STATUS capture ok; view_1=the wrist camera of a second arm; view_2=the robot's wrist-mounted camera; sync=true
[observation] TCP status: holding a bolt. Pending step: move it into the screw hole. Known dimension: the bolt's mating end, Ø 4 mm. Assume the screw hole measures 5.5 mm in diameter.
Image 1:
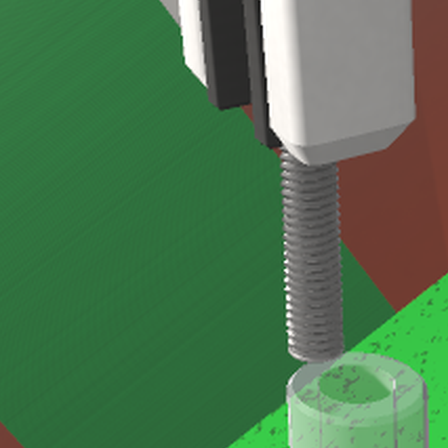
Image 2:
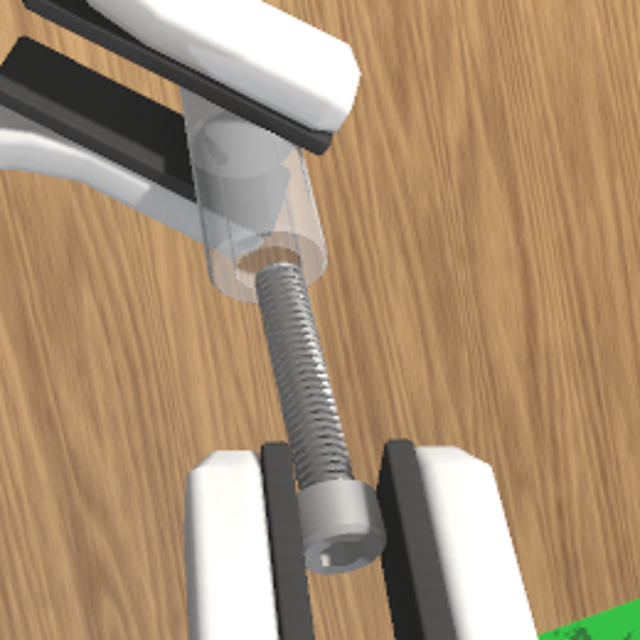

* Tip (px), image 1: [316, 350]
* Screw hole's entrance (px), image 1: [356, 383]
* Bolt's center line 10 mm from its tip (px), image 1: [311, 215]
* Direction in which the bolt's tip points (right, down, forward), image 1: [0.06, 0.98, 0.19]
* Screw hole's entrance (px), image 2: [268, 268]
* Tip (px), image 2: [278, 276]
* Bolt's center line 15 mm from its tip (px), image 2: [319, 453]
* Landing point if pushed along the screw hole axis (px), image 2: [271, 243]
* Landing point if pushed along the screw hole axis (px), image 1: [317, 393]
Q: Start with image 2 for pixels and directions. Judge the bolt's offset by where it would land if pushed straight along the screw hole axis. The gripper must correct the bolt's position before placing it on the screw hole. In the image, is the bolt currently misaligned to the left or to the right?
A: To the right
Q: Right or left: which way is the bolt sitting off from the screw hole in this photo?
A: right
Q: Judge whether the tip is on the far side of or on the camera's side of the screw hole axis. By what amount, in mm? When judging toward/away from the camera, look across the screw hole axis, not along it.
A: 3.0 mm to the camera's side
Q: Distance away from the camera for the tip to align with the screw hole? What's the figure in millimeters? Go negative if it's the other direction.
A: 3.0
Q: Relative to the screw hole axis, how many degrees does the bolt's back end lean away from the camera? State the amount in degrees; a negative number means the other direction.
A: 1
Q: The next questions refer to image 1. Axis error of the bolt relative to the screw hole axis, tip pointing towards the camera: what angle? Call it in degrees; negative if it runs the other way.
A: 2
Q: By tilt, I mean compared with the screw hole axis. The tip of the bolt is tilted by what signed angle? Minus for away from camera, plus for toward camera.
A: +2°
